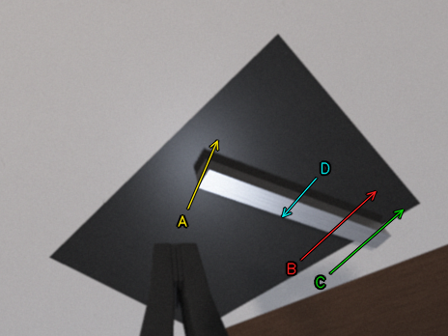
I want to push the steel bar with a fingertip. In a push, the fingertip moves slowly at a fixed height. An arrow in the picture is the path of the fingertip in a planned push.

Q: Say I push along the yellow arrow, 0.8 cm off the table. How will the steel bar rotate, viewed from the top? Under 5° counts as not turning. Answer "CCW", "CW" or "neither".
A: CW
